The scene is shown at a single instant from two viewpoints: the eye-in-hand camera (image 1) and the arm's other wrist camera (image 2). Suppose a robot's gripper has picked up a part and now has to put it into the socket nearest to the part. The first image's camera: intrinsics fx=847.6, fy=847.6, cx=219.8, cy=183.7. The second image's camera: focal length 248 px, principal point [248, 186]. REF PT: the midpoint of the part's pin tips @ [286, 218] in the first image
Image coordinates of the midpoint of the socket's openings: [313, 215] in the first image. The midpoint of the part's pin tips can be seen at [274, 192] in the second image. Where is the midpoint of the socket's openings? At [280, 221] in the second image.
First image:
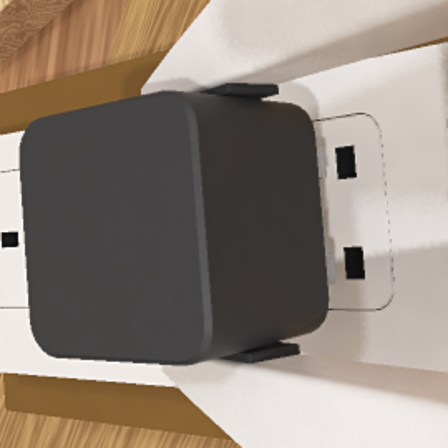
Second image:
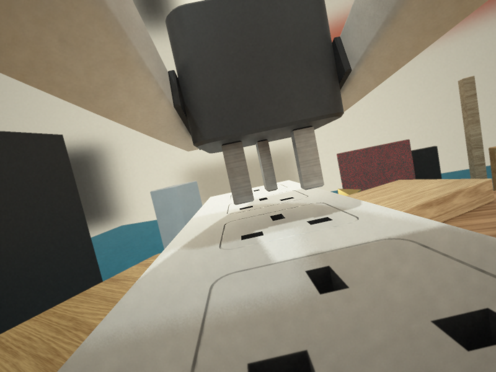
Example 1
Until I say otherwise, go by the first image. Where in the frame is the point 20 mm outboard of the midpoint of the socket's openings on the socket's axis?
[260, 219]

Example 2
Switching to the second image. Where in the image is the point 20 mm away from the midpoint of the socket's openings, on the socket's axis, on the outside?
[269, 166]

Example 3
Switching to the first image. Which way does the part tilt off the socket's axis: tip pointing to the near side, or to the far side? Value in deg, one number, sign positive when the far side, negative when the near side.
0

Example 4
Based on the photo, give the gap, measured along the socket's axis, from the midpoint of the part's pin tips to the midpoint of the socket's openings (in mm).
10.8

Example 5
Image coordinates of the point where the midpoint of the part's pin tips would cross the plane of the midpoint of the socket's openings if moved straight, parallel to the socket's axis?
[313, 216]

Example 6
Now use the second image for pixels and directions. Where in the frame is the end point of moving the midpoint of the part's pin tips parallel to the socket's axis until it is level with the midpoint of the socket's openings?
[280, 221]

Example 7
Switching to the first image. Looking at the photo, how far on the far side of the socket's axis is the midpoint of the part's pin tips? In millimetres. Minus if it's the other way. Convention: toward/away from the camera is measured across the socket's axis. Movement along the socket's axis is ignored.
-0.1

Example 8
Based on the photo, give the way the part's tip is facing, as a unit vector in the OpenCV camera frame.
[0.64, -0.01, 0.77]

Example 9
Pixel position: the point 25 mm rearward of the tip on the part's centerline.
[211, 224]

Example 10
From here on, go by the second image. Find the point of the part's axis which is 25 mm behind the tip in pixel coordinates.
[259, 121]
